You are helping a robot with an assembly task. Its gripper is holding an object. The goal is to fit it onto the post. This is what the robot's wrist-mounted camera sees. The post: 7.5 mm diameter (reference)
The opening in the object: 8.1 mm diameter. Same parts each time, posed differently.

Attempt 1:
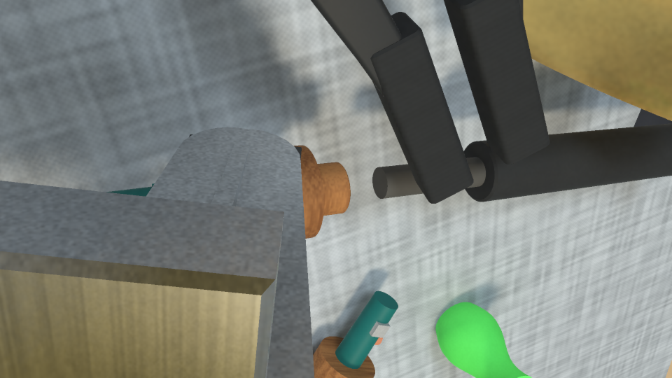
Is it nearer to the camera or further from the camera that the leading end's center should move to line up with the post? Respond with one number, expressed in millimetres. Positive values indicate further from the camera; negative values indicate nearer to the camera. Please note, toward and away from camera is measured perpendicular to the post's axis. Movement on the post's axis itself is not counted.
0

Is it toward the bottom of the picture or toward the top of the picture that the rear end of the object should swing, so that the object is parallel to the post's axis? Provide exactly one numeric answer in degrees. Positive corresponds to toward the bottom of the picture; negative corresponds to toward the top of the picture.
0

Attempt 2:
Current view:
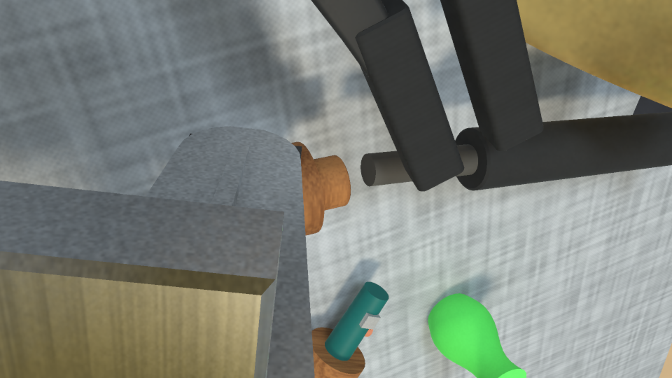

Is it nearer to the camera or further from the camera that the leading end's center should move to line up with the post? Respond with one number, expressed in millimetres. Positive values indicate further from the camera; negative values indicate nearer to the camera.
-3

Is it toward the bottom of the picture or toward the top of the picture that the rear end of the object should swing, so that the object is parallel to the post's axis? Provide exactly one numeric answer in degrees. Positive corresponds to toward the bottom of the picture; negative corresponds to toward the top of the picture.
-5

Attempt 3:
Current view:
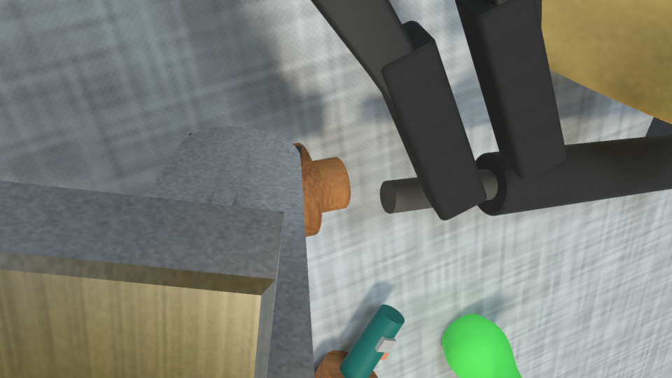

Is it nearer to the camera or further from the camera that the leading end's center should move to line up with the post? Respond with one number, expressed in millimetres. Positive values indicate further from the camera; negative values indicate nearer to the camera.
-4

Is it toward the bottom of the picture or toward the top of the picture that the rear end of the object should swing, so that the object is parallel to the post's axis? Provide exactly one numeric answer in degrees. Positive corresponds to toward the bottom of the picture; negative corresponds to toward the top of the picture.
-4

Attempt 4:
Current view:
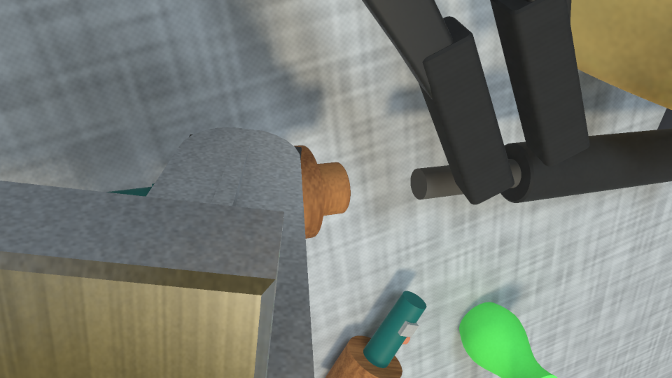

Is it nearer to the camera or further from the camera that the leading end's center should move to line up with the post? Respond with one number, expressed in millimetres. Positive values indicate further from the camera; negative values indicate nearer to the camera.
-2

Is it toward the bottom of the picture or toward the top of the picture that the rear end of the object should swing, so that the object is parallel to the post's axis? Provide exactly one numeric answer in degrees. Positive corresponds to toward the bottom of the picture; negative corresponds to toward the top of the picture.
0

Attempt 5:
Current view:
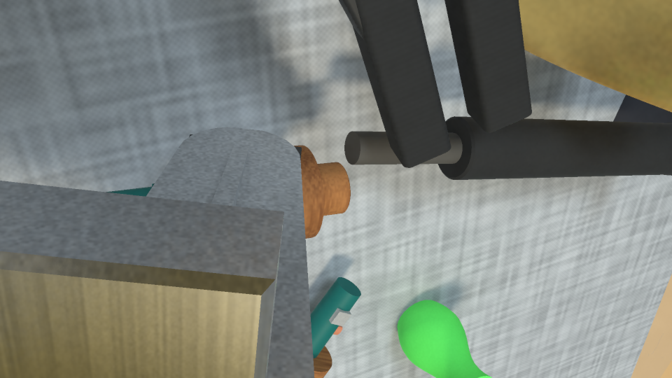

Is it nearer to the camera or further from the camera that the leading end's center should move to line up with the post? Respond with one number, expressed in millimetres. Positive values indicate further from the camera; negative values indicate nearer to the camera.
-4

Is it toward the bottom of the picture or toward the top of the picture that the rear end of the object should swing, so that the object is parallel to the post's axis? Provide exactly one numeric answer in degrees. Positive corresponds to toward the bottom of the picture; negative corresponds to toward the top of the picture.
-5

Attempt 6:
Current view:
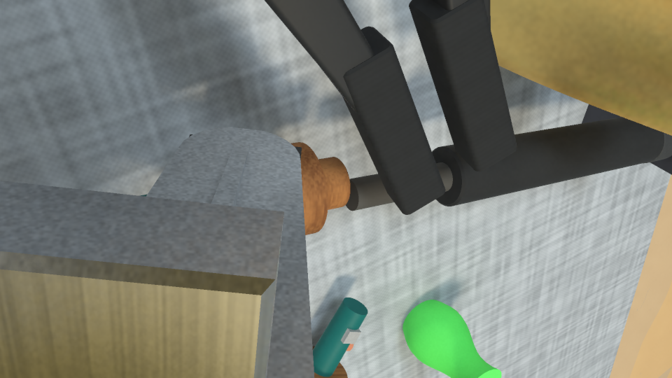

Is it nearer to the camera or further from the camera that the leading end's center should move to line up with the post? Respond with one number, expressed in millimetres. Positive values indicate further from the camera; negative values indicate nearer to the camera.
0

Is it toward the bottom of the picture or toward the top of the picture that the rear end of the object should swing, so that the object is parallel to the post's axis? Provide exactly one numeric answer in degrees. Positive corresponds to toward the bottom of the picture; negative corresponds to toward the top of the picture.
0
